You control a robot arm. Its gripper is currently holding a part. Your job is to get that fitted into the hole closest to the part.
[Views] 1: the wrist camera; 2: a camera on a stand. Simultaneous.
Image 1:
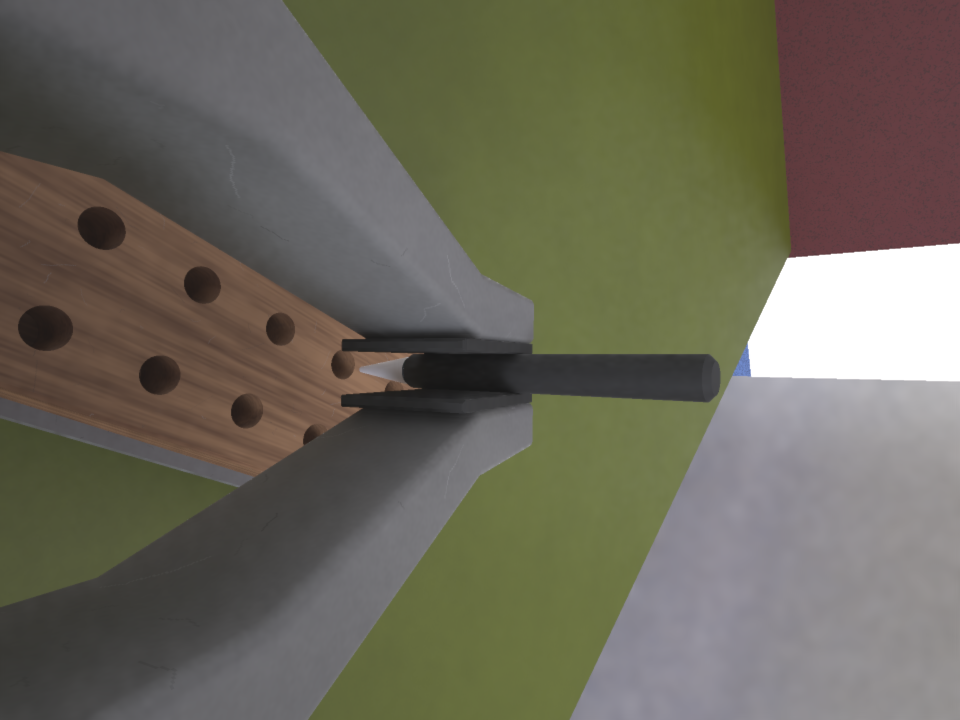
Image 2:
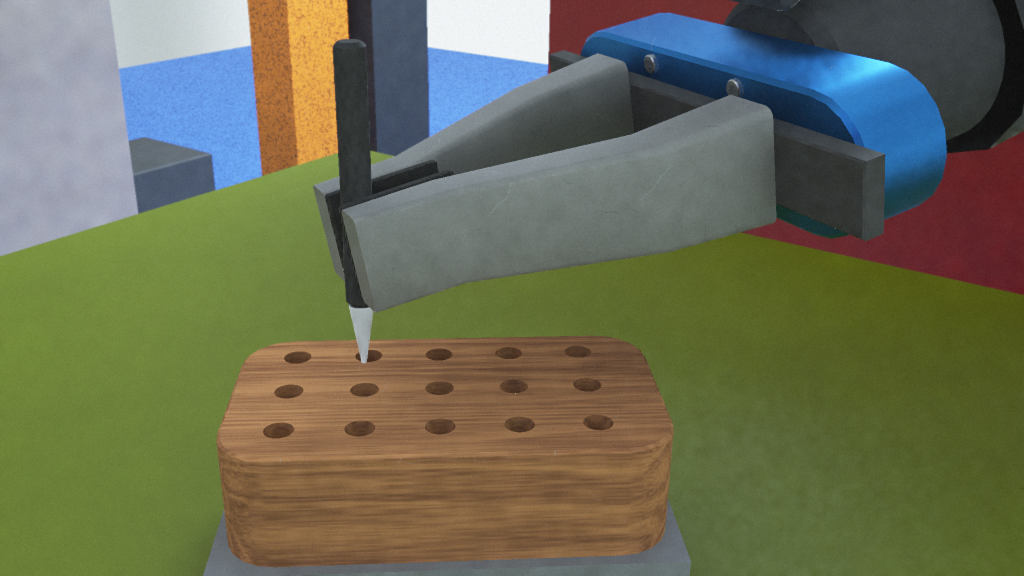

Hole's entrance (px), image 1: x=343, y=364
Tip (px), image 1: x=361, y=369
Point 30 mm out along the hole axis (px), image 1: x=445, y=366
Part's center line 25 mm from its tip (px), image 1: x=450, y=371
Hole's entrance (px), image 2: x=364, y=389
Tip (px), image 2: x=364, y=362
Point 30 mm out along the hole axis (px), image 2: x=358, y=271
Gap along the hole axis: 6.7 mm
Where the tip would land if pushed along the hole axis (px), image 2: x=365, y=387
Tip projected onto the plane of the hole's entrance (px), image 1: x=341, y=369
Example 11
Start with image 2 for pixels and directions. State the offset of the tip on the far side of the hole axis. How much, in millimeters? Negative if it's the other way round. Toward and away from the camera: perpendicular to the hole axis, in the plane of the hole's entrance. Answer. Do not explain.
1.1
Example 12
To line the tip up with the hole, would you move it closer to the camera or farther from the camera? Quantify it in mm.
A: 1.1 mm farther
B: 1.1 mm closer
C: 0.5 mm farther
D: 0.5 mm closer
B
